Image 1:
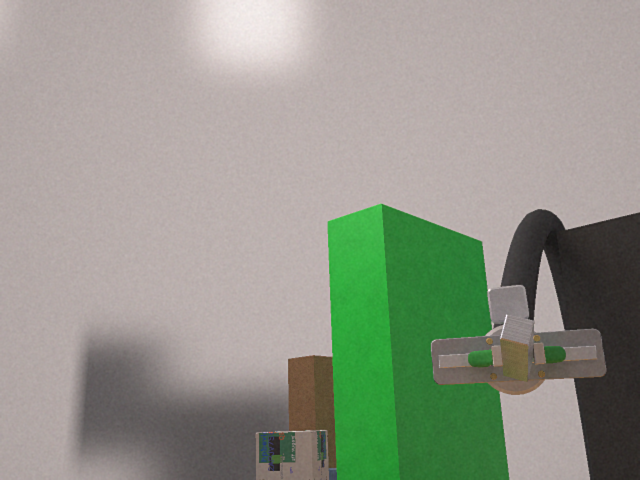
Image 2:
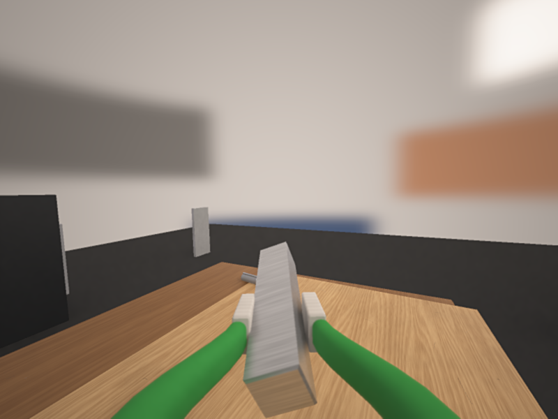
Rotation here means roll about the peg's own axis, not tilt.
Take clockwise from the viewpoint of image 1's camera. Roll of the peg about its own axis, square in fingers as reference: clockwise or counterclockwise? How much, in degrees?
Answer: clockwise, 19.5°
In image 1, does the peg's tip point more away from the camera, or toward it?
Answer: toward
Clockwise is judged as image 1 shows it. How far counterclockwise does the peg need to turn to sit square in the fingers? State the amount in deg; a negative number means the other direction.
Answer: 19.5
